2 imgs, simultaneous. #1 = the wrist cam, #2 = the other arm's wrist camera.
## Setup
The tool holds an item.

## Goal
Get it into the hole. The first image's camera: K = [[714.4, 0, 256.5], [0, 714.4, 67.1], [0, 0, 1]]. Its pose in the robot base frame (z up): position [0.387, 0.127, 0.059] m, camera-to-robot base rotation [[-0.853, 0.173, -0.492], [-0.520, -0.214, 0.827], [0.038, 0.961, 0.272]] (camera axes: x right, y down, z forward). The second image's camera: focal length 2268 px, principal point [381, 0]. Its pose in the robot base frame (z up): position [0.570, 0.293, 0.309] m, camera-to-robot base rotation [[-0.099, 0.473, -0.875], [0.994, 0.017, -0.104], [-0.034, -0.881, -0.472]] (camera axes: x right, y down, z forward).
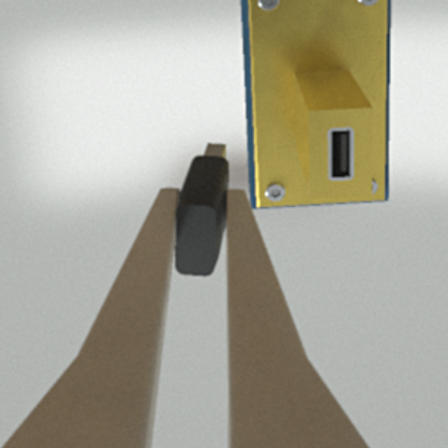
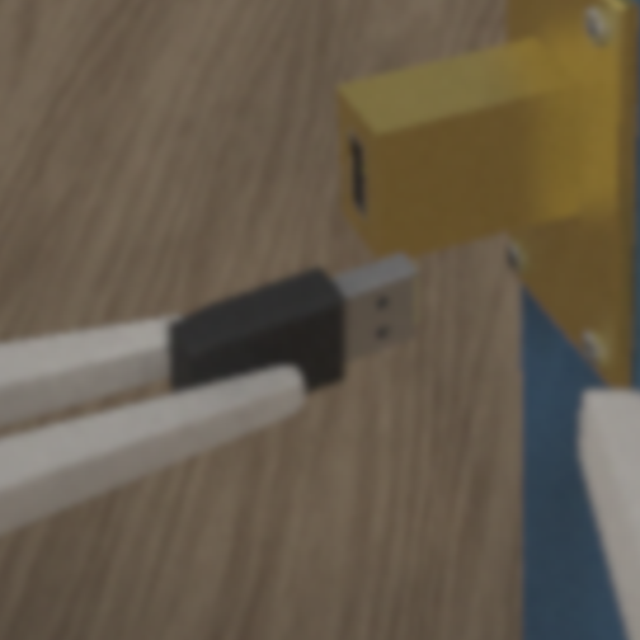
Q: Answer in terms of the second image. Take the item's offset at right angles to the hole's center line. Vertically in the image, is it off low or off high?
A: Low

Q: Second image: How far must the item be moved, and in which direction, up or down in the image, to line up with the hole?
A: 18 mm up

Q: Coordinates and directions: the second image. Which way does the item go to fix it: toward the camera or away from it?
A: Away from the camera, 24 mm.

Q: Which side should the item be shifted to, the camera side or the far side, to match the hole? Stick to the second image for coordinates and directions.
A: The far side, 24 mm.

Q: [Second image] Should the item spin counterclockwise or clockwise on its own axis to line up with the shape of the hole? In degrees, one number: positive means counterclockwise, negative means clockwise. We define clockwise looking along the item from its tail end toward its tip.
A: 5

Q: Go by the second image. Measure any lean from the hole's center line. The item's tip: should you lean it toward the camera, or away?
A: toward

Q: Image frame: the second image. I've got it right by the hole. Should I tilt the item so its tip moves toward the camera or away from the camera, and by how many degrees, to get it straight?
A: Tip toward the camera, 5°

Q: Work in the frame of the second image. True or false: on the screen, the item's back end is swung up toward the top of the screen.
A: False

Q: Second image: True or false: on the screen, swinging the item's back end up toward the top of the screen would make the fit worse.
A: False
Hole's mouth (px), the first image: [340, 154]
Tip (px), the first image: [216, 166]
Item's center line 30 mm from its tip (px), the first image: [198, 229]
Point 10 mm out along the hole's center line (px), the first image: [347, 171]
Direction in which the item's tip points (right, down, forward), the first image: [0.06, -0.27, 0.96]
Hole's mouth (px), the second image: [358, 175]
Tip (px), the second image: [410, 295]
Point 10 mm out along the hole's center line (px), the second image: [295, 191]
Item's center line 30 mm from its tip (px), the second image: [212, 366]
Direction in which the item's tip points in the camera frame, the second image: [0.87, -0.26, 0.41]
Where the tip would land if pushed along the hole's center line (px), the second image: [442, 286]
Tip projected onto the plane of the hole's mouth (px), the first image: [216, 158]
